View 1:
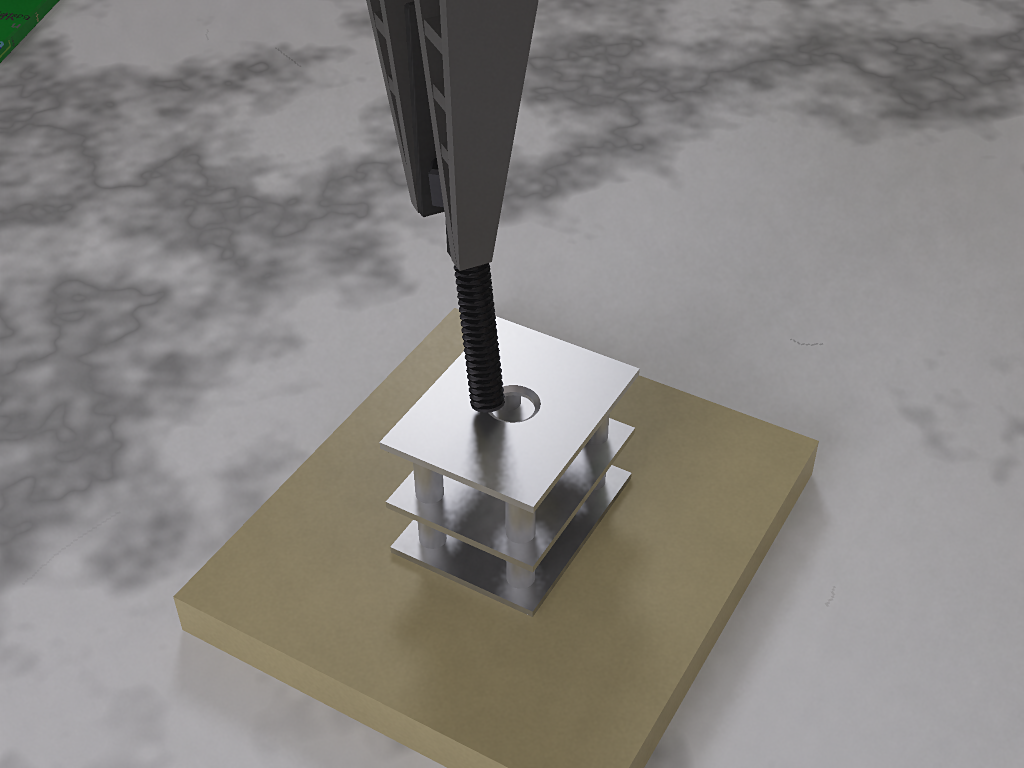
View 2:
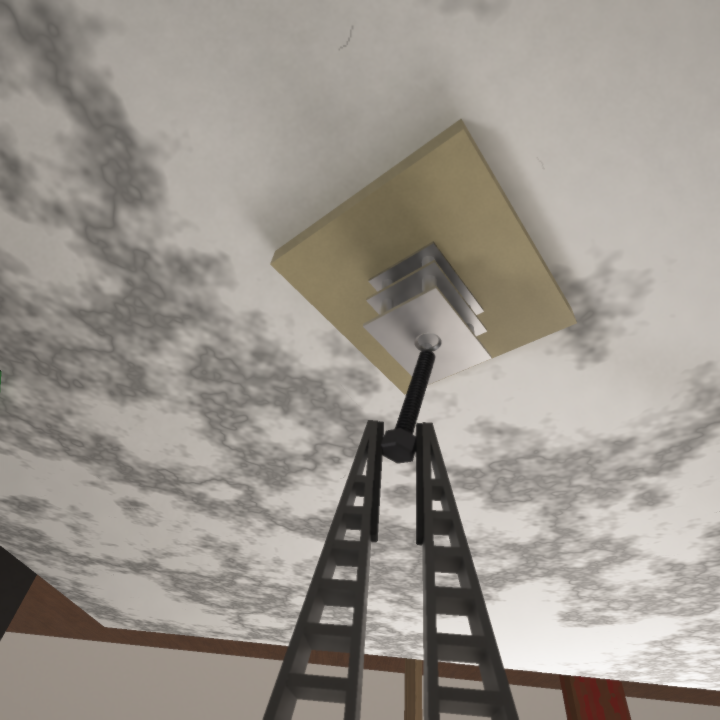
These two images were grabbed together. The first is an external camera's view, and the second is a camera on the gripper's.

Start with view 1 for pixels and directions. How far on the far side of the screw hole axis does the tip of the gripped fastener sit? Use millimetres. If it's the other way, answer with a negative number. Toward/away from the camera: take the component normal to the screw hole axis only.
-2.0
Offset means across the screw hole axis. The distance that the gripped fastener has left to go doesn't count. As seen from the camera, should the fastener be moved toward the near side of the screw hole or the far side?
far
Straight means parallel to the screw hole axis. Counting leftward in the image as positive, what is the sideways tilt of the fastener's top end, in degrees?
5°
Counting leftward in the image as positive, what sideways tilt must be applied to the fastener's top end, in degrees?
-5°
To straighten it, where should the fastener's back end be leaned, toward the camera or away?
It should be leaned toward the camera.
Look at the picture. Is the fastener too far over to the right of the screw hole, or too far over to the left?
left
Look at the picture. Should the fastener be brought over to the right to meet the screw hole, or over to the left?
right
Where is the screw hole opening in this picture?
[513, 403]
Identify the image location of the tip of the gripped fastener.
[488, 404]
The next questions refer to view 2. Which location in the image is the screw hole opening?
[427, 342]
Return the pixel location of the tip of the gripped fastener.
[427, 355]
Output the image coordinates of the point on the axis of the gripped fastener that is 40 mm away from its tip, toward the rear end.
[399, 445]
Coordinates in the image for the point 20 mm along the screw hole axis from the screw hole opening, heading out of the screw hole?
[429, 385]
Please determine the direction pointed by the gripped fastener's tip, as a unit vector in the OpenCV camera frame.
[0.31, -0.67, 0.67]
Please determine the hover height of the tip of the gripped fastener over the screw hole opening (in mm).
1.7 mm
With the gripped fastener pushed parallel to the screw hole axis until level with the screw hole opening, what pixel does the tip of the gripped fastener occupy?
[427, 352]
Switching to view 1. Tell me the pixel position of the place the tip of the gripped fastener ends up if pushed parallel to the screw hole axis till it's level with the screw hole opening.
[488, 412]
